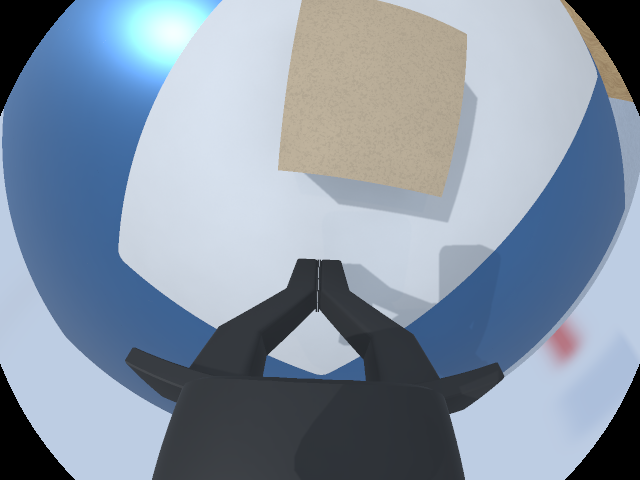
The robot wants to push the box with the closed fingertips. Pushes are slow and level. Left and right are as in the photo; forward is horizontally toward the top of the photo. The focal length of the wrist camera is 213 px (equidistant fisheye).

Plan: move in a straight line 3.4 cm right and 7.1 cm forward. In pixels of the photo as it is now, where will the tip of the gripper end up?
(411, 107)

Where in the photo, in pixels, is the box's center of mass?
(374, 90)

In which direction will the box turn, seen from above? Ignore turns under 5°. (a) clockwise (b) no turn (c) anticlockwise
c

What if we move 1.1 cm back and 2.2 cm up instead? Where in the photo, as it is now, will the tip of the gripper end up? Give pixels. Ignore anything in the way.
(317, 323)

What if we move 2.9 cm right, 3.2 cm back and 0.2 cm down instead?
(370, 312)

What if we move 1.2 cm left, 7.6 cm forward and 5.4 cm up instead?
(210, 16)

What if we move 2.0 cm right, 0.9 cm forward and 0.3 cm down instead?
(363, 249)
